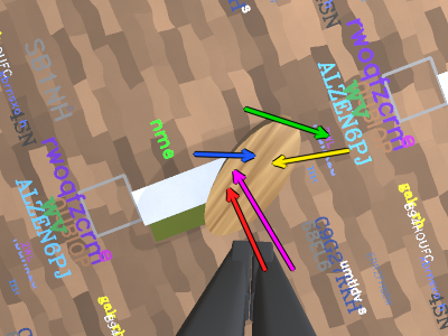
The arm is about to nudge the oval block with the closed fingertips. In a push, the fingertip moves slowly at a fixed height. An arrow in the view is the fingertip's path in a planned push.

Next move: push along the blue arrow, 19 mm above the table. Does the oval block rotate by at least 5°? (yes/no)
yes
